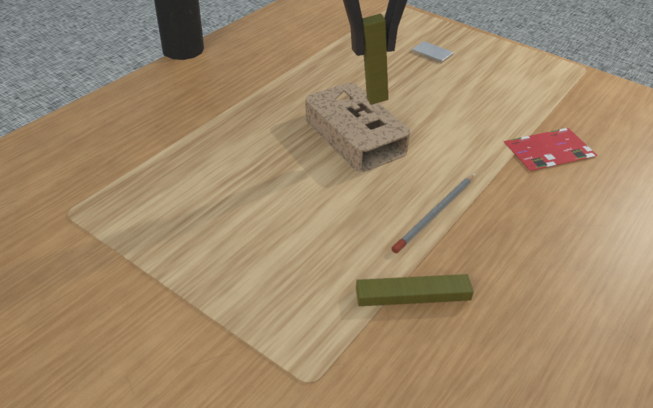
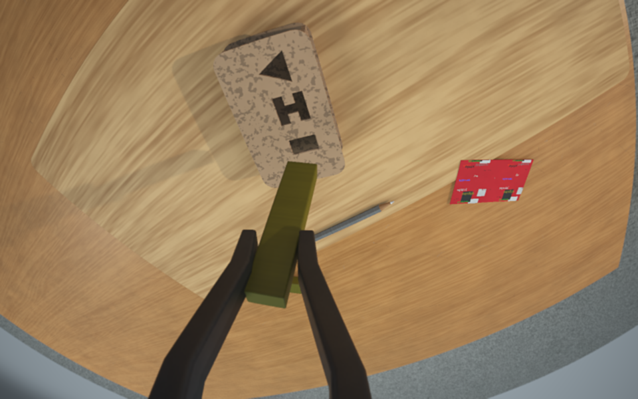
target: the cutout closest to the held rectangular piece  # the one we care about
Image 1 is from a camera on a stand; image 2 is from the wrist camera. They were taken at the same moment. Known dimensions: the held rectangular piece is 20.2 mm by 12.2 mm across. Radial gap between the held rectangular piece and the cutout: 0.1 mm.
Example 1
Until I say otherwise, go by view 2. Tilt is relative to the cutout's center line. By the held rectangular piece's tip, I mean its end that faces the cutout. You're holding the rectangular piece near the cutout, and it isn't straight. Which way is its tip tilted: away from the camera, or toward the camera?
toward
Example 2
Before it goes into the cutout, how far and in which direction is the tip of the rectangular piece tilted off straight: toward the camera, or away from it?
7° toward the camera
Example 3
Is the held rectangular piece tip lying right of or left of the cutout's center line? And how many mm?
0 mm
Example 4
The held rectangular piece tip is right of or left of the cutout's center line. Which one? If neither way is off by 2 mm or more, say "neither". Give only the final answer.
neither
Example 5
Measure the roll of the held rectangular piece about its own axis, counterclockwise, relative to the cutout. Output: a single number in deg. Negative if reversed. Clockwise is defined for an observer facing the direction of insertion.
-16
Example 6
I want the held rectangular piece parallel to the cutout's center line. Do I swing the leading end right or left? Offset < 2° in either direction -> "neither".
Left
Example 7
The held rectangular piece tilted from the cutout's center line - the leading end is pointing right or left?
Right
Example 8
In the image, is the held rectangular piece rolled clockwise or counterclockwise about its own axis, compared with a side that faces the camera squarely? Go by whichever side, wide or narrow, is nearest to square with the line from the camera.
Counterclockwise
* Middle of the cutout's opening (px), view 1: (375, 123)
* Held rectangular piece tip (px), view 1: (377, 99)
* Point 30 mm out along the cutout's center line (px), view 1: (377, 100)
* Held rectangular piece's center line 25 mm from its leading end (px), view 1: (376, 80)
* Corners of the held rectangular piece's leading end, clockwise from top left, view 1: (366, 97), (384, 92), (388, 100), (370, 105)
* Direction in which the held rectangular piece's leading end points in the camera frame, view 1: [0.11, 0.62, 0.77]
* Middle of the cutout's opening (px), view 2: (303, 144)
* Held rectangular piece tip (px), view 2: (302, 169)
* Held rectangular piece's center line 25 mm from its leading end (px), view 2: (294, 195)
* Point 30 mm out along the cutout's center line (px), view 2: (302, 167)
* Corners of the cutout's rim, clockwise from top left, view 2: (288, 141), (314, 134), (319, 148), (293, 154)
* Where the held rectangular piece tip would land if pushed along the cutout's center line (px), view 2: (303, 144)
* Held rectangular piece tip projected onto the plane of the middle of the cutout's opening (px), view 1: (375, 123)
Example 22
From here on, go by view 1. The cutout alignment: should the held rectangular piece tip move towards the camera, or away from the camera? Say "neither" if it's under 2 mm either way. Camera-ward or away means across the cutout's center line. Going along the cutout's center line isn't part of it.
neither
